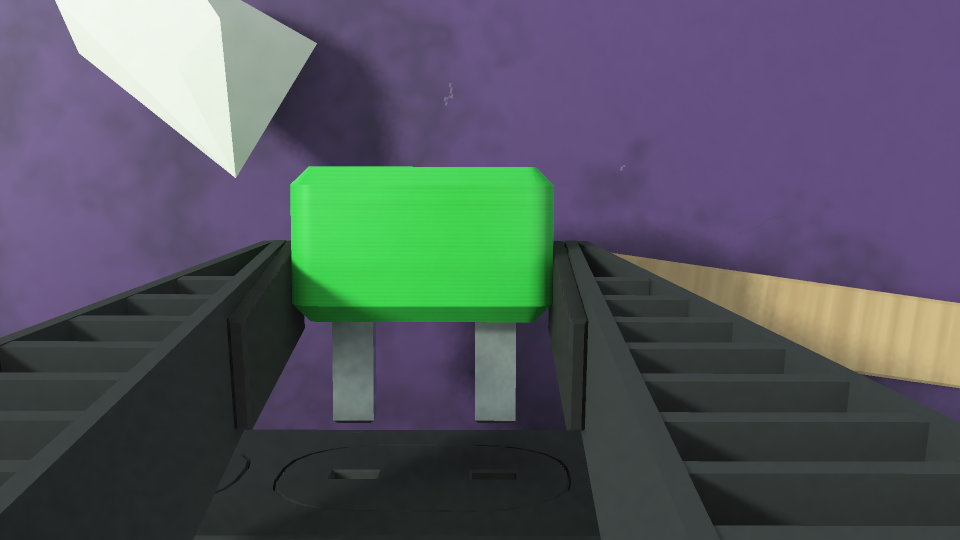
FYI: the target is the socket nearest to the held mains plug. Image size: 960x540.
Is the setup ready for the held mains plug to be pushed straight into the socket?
Yes. It's lined up and straight, so push it straight in.
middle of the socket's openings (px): (424, 474)
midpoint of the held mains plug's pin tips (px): (425, 420)
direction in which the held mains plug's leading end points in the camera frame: [0.00, 1.00, 0.09]
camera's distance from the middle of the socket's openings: 16.4 cm
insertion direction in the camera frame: [0.00, 1.00, 0.09]
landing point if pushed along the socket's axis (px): (425, 474)
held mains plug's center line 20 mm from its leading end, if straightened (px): (424, 294)
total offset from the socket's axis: 0 mm
